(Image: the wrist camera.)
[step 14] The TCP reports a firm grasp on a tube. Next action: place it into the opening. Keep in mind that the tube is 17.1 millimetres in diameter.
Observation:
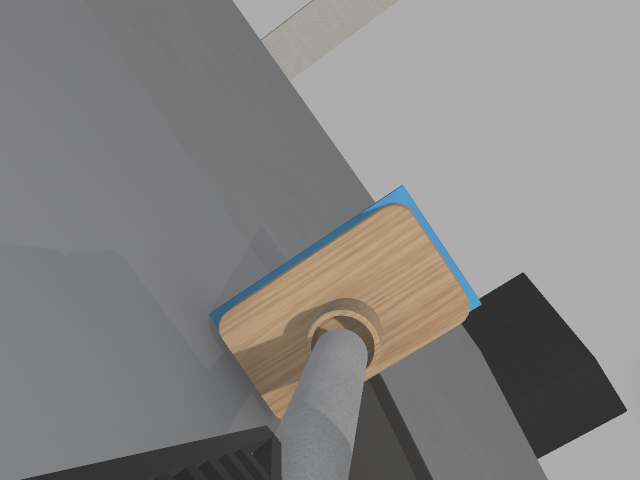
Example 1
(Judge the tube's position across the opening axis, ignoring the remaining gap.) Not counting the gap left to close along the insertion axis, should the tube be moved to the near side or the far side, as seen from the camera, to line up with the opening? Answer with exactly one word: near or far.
near
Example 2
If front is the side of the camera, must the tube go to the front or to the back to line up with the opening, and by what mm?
To the front, 2.1 mm.
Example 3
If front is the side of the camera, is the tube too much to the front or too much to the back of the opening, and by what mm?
Too much to the back, 2.1 mm.
